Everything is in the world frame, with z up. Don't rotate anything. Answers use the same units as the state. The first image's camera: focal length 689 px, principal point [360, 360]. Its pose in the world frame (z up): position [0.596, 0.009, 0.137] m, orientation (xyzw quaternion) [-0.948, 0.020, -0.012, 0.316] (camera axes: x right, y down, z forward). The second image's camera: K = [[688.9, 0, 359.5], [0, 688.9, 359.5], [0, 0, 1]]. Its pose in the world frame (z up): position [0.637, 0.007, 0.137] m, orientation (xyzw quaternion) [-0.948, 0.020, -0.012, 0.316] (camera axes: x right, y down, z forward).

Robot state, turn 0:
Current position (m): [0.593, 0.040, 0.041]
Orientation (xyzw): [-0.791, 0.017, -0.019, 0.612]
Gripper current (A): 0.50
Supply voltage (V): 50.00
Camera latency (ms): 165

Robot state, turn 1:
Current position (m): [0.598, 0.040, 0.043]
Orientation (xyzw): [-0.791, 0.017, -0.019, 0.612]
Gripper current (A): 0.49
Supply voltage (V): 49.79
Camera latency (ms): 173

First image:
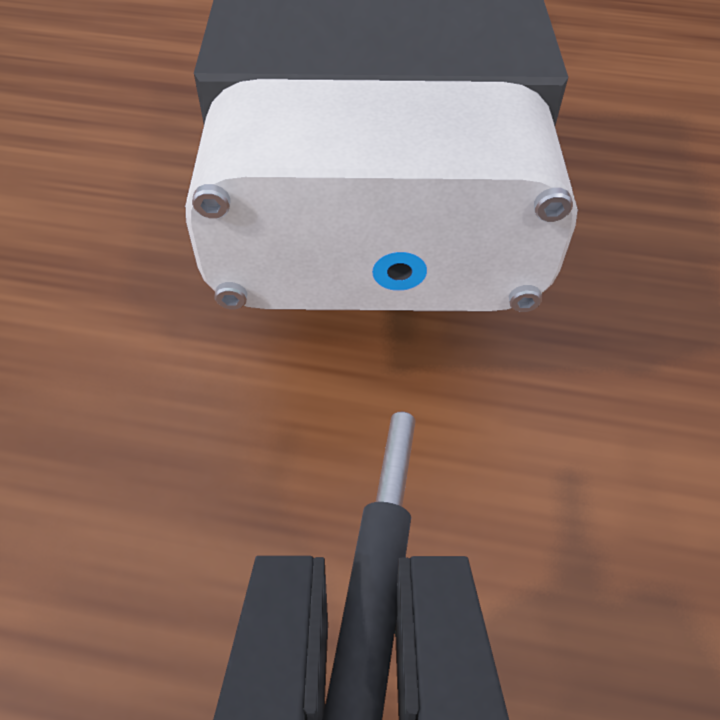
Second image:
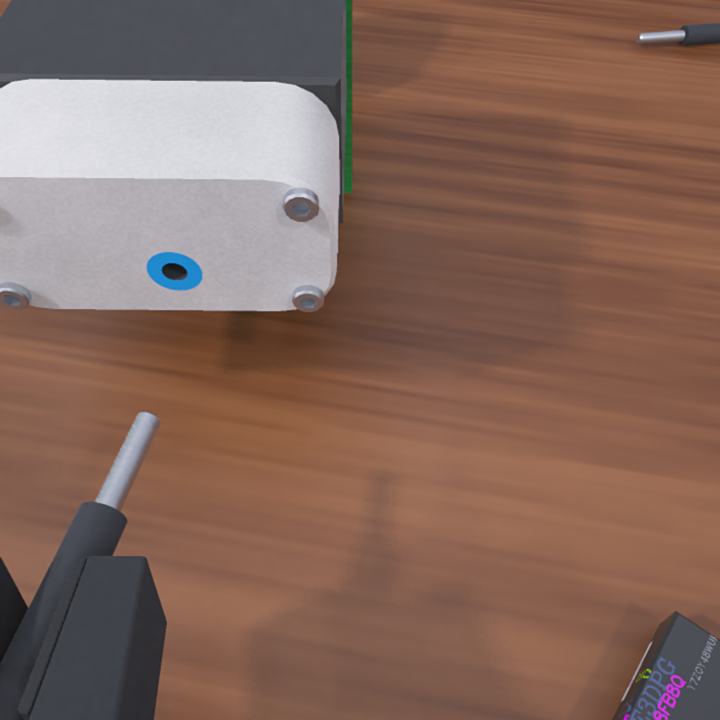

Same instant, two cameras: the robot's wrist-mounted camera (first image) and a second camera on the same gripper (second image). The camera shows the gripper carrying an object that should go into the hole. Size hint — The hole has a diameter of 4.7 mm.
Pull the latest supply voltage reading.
49.79 V
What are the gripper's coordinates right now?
[0.598, 0.040, 0.043]
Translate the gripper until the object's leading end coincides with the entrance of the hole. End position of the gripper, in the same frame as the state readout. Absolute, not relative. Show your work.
Now at [0.598, 0.040, 0.043]
Move by [0.001, 0.029, 0.004]
x: 0.598 + 0.001 = 0.599
y: 0.040 + 0.029 = 0.069
z: 0.043 + 0.004 = 0.047
=> [0.599, 0.069, 0.047]
